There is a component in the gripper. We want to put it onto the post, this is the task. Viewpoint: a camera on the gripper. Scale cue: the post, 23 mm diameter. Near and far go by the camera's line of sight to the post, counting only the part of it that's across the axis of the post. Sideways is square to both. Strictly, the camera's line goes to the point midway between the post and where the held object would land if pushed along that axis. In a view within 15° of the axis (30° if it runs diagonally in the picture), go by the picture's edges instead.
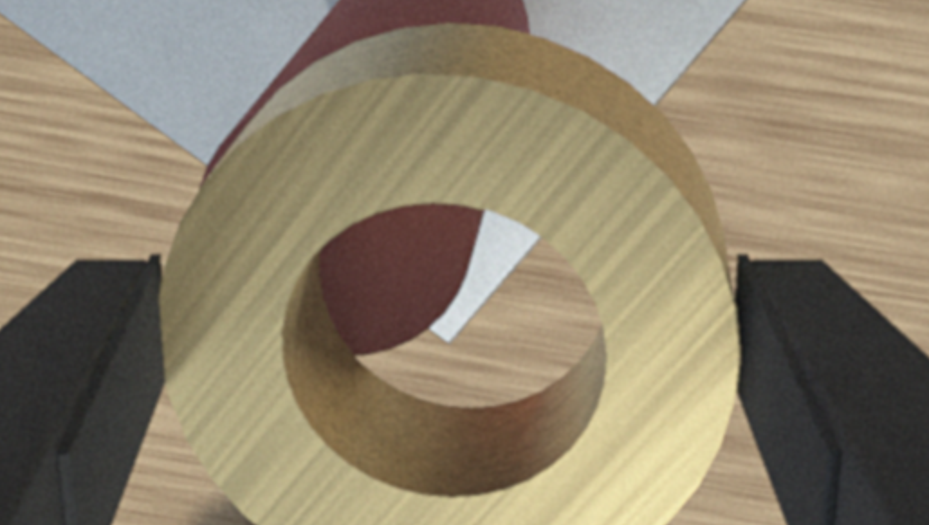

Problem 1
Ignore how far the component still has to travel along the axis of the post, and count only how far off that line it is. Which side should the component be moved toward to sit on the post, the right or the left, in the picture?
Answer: left
